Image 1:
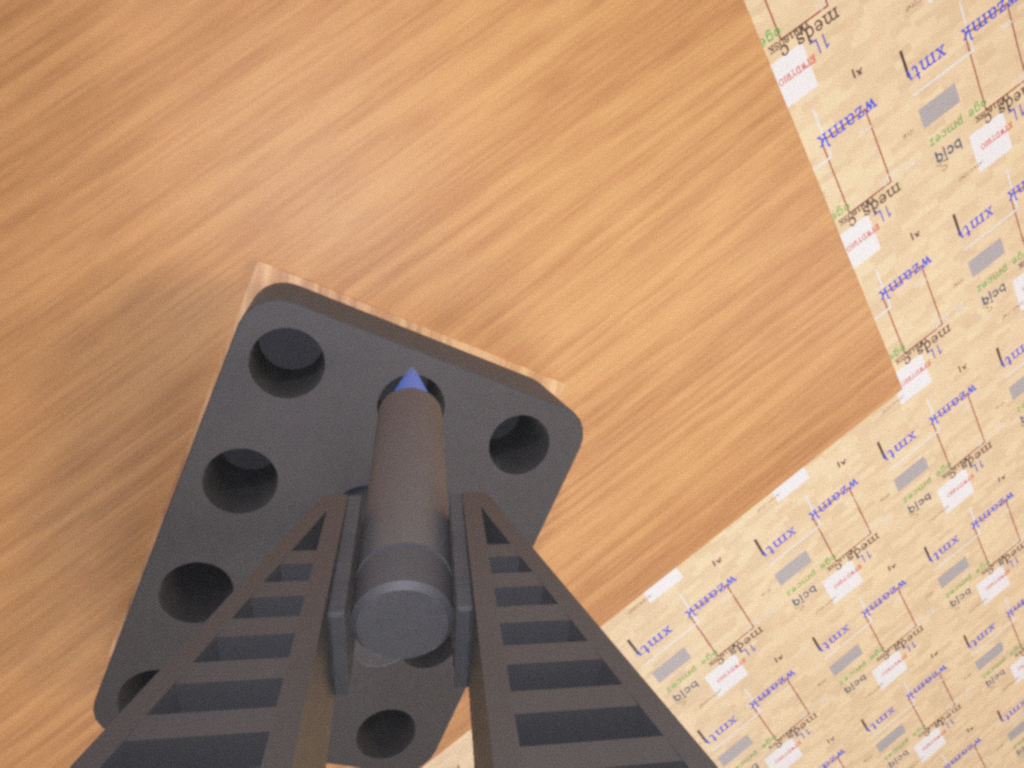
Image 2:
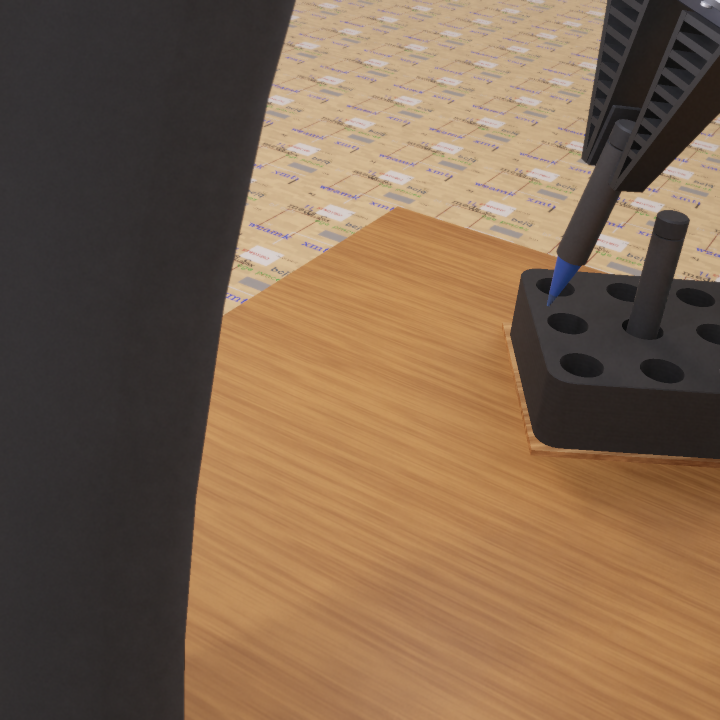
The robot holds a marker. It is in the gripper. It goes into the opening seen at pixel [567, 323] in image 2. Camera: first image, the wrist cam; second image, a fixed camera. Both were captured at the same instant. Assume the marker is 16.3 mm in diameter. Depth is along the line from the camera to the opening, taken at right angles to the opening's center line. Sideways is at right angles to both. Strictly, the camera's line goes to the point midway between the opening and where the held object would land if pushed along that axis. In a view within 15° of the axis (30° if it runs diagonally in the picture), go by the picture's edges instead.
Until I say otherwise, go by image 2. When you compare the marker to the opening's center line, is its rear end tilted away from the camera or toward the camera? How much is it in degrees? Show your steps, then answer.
If it were straight, the marker would be seen about 62° from end-on
It's seen about 61° from end-on
Its rear end leans 62 - 61 = 1° toward the camera, so its leading end points away from the camera
Answer: toward, 1°

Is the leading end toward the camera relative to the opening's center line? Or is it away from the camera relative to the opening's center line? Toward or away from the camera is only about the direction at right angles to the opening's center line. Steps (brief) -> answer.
Image 2: leading end at x=548, y=305, opening at x=567, y=323
Image 1: leading end at x=411, y=369, opening at x=411, y=407
Let g be the gap along the axis, d the offset away from image 2's camera, and s the offset to the right in image 2
s ≈ -12.0 mm
In image 2 it looks 7.1 mm out along the axis: 0.88 g + 0.48 d + 0.01 s = 7.1
In image 1 it looks -10.4 mm out along the axis: 0.33 g + 0.82 d + 0.47 s = -10.4
Solving: g = 14.6 mm, d = -11.7 mm
Answer: toward
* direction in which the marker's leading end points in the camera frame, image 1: [-0.13, -0.41, 0.90]
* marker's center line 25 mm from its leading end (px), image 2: x=566, y=266
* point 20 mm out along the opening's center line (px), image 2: x=575, y=290
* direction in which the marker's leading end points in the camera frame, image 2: [-0.27, 0.77, 0.58]
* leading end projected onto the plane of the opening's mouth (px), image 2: x=543, y=329
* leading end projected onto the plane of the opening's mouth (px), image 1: x=405, y=358
